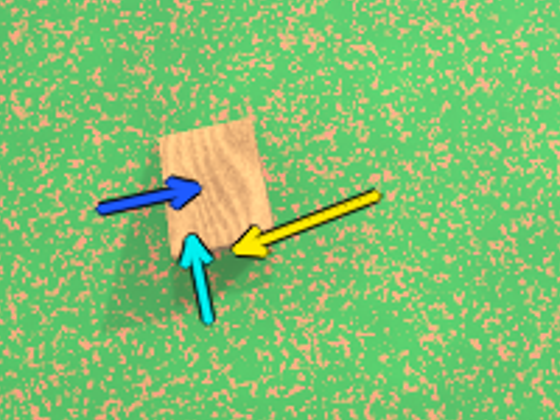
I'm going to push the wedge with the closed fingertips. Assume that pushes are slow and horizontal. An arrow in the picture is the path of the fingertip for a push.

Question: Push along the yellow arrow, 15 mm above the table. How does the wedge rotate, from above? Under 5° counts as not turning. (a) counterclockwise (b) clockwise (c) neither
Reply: b

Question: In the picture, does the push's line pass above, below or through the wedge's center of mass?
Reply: Below it

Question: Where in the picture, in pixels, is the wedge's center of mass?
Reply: [218, 201]

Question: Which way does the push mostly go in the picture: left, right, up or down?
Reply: left
